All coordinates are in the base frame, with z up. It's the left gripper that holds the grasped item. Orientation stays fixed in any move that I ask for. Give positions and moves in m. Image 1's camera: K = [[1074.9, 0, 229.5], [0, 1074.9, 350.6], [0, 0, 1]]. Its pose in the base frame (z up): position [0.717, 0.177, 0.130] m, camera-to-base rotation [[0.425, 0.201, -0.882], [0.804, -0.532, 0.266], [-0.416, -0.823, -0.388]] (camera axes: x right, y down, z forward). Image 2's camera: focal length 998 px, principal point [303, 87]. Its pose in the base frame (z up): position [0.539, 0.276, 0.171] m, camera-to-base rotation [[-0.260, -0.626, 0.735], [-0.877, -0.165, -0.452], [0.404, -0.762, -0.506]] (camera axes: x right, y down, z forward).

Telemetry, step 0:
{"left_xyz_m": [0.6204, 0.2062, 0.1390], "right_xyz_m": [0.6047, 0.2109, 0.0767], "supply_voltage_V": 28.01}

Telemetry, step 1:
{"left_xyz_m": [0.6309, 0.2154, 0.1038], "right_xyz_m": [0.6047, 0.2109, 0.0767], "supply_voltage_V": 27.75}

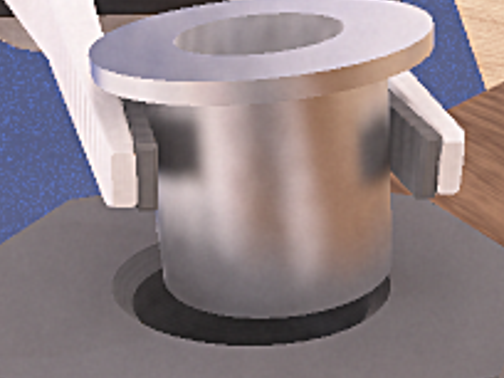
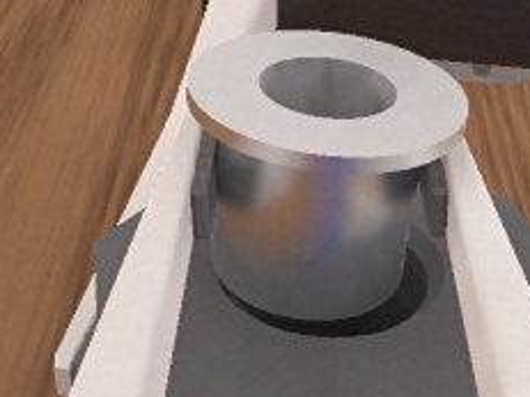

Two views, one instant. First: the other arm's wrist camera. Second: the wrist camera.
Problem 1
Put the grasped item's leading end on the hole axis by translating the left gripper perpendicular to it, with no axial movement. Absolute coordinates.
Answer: [0.6308, 0.2125, 0.1048]
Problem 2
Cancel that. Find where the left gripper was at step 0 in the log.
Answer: [0.6204, 0.2062, 0.1390]
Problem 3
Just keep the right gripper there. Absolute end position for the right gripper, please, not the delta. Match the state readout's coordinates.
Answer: [0.6047, 0.2109, 0.0767]
